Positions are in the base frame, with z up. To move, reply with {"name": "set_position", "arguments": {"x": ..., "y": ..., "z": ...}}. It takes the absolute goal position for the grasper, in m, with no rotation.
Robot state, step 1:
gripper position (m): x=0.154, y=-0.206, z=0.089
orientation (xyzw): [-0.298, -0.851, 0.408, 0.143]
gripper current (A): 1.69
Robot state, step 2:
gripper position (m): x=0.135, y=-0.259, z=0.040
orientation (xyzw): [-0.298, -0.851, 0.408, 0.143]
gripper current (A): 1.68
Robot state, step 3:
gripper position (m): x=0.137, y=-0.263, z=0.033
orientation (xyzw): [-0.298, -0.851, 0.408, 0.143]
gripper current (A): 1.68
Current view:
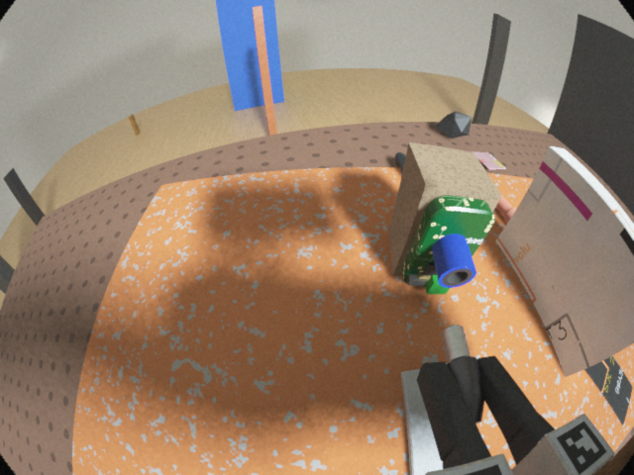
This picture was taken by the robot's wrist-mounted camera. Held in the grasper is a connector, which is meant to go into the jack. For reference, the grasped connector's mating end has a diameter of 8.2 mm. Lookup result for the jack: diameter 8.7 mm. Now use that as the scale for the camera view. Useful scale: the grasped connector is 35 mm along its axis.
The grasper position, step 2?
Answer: x=0.135, y=-0.259, z=0.040
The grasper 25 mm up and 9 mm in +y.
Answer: {"name": "set_position", "arguments": {"x": 0.137, "y": -0.254, "z": 0.058}}
